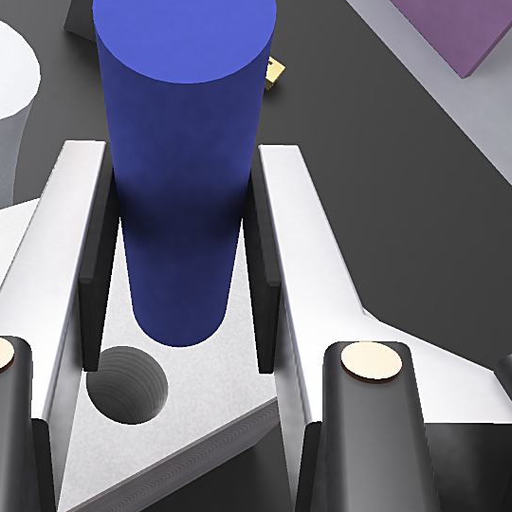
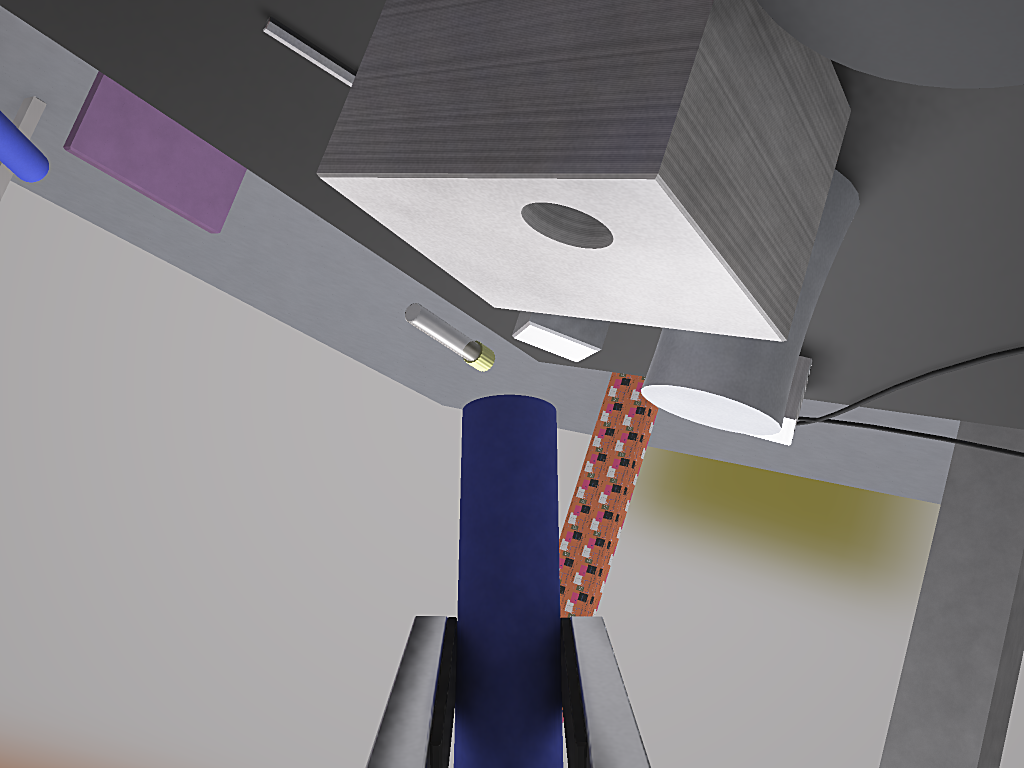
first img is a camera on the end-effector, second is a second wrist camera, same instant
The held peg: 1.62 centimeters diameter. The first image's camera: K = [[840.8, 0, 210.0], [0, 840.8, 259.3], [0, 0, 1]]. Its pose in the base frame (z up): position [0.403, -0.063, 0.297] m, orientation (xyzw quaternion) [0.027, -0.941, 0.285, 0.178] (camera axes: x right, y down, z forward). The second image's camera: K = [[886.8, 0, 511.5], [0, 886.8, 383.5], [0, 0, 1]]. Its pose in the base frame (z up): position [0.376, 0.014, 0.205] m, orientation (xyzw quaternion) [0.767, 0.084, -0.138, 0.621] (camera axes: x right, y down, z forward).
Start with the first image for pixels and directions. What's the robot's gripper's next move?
Swing the held peg's back end 18 deg to the right and 11 deg toward the top of the picture, pivoting on its tip. Move the held peg 1 mm to the right and 1 mm toward the top of the picture. Then slide it straight in.
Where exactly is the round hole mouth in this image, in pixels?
(127, 384)
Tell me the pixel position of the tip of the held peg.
(179, 301)
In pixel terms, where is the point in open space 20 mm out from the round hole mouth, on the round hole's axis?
(157, 339)
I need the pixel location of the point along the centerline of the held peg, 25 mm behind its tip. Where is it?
(180, 241)
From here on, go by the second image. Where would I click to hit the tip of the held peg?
(509, 412)
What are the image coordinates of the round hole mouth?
(566, 226)
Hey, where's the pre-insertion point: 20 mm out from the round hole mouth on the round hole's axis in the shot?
(532, 327)
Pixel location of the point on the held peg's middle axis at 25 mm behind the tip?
(509, 557)
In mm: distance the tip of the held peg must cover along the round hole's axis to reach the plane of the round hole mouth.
36 mm
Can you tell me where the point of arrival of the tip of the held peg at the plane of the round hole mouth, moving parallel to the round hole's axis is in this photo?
(572, 226)
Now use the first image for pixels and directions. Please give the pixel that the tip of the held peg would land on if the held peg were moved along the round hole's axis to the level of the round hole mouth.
(122, 387)
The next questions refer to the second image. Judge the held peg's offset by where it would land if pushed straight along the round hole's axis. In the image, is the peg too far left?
No
